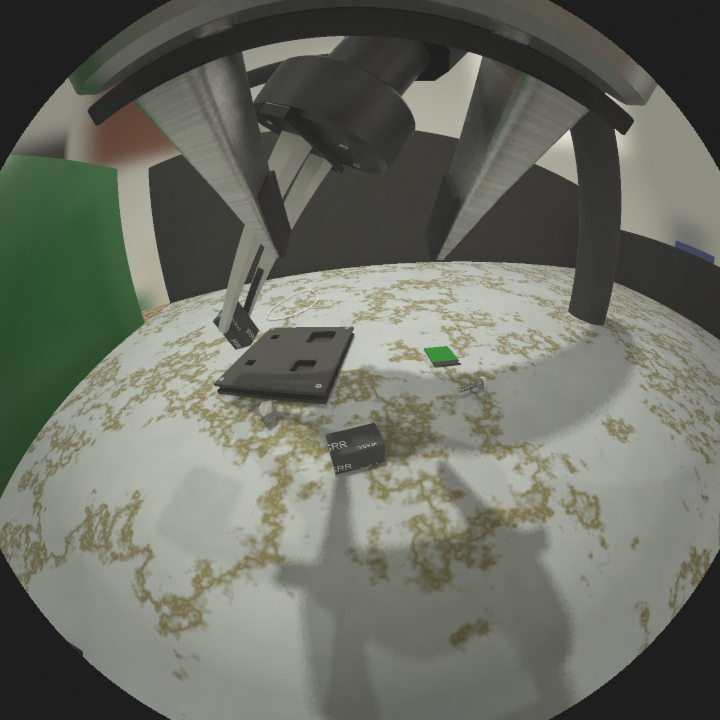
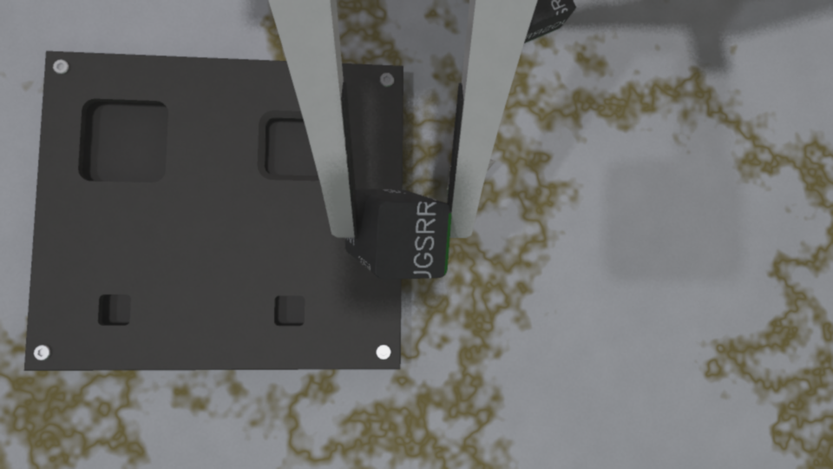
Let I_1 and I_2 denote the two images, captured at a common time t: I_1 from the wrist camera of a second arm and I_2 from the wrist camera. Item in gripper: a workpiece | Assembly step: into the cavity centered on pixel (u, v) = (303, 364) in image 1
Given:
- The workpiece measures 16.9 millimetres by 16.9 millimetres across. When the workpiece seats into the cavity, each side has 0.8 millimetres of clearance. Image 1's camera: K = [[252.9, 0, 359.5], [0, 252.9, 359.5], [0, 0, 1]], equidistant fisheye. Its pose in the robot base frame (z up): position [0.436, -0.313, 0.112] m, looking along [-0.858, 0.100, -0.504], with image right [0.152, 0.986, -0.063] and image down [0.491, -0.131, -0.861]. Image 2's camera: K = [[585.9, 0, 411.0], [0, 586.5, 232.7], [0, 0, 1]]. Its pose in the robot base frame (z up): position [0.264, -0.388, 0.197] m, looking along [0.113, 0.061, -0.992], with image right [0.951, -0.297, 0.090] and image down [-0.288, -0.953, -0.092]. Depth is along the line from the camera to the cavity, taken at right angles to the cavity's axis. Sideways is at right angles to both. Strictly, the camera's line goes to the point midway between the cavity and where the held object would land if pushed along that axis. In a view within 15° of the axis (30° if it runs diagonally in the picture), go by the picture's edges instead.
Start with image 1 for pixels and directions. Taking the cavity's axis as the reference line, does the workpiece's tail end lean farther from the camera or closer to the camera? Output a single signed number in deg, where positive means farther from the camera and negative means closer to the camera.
-5

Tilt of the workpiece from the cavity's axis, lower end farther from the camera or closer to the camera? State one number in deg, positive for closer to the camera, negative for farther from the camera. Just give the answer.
-5

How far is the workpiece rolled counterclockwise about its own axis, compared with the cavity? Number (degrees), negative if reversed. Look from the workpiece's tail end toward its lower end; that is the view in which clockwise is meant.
0

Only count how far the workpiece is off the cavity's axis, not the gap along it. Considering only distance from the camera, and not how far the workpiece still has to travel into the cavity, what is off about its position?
It is too close to the camera

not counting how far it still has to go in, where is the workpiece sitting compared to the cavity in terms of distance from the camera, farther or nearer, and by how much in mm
nearer, 7.3 mm

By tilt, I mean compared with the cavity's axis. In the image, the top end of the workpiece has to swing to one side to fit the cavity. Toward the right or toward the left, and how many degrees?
Toward the right, 21°

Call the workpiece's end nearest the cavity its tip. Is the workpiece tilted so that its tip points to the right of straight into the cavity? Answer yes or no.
yes

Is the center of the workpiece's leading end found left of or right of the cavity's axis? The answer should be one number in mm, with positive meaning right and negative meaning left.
-37.3

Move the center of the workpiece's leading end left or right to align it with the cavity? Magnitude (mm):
Right, 37.3 mm
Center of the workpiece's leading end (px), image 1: (247, 339)
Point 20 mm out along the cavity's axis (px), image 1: (298, 342)
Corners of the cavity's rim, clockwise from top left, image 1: (296, 358), (317, 358), (310, 370), (288, 370)
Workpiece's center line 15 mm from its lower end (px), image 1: (235, 324)
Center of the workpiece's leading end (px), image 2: (378, 221)
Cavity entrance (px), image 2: (294, 145)
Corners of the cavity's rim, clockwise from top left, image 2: (265, 116), (324, 118), (322, 175), (263, 173)
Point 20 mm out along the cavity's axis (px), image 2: (286, 128)
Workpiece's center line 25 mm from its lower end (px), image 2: (411, 239)
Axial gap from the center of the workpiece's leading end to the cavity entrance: 35.1 mm
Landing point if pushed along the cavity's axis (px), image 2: (374, 233)
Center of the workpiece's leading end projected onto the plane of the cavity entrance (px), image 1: (259, 380)
